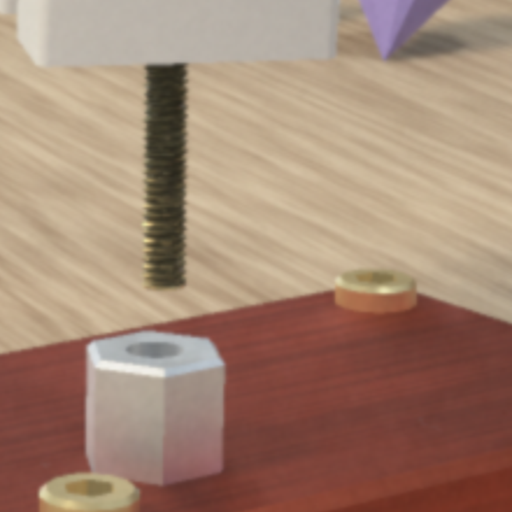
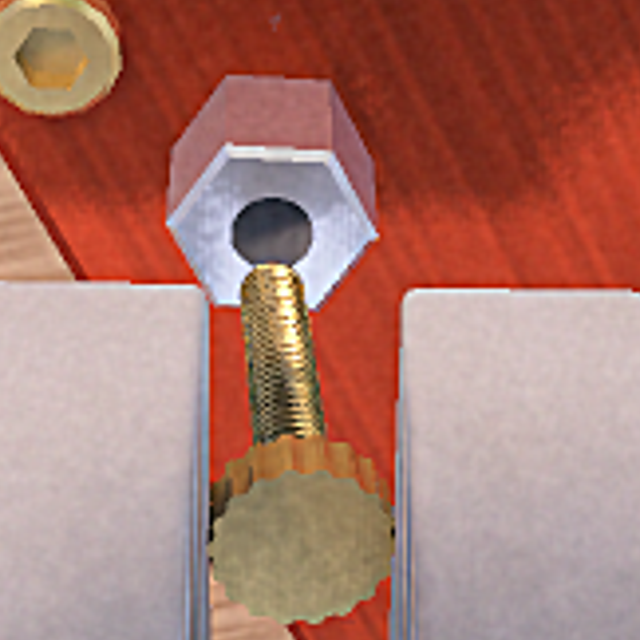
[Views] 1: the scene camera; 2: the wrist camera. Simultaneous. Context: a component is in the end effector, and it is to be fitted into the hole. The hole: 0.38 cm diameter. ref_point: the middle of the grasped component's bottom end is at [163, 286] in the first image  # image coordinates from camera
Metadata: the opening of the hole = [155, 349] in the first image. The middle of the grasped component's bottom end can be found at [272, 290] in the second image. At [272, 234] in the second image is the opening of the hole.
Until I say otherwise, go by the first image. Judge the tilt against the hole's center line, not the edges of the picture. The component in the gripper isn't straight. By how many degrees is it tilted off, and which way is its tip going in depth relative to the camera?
3.5°, tip toward the camera
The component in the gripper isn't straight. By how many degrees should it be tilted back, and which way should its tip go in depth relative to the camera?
3.5°, tip away from the camera
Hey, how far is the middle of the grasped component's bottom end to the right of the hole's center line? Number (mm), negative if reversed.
0
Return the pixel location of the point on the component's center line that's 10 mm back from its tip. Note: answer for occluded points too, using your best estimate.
[165, 134]
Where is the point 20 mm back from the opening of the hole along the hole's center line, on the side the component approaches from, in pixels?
[161, 48]
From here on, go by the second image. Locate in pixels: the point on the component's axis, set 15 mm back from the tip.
[295, 483]
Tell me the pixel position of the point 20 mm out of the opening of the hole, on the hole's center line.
[271, 483]
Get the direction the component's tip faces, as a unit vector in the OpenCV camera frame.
[-0.09, -0.49, 0.87]
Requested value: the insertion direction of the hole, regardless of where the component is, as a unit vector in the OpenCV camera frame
[-0.03, -0.48, 0.87]
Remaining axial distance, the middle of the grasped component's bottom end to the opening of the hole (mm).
4 mm
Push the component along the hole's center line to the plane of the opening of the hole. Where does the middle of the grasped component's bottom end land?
[272, 243]
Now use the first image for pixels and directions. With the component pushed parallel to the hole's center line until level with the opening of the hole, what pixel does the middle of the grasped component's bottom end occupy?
[162, 349]
